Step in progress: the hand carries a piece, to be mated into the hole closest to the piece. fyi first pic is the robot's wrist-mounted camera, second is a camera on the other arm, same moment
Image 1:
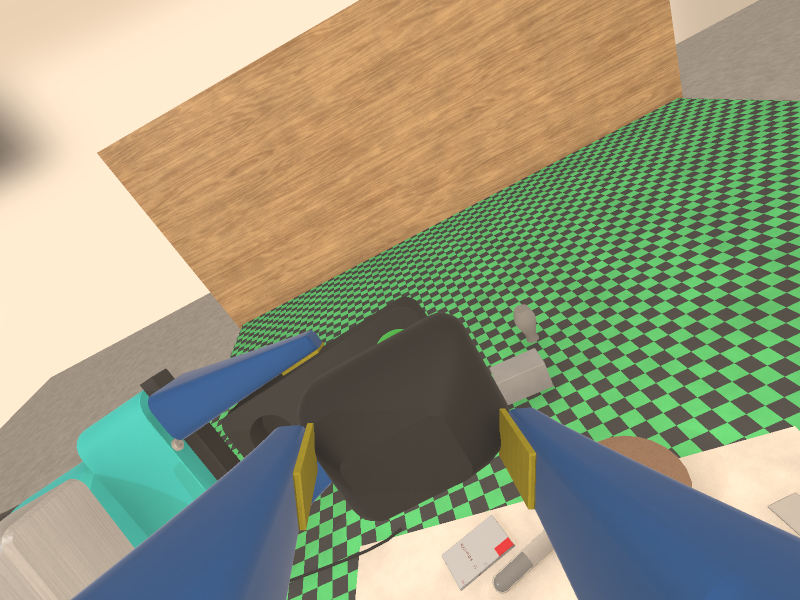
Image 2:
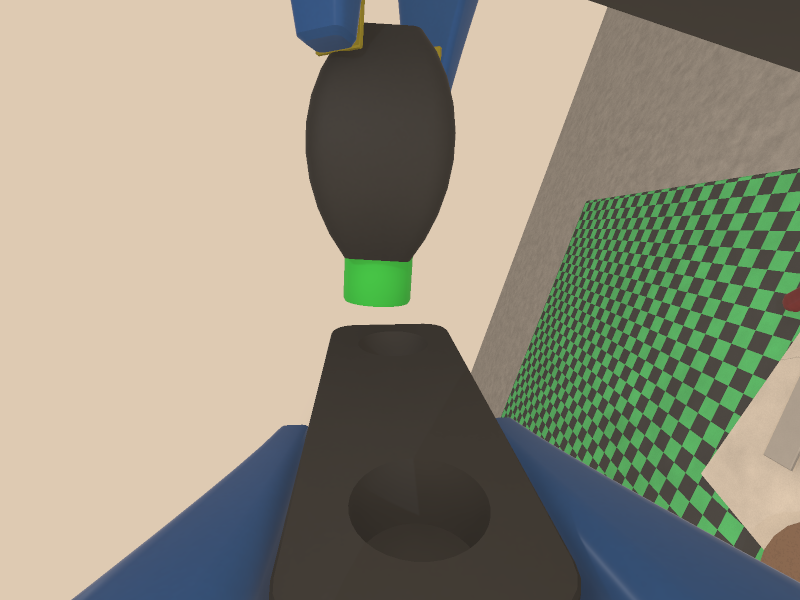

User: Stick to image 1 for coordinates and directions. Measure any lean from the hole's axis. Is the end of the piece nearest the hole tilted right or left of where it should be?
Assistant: left
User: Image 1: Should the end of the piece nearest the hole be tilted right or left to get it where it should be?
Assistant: right
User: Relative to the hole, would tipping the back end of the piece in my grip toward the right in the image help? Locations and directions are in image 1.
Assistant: No
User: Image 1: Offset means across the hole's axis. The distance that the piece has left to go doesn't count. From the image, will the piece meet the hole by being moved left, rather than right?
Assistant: Yes
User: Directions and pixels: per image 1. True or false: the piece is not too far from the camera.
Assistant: True
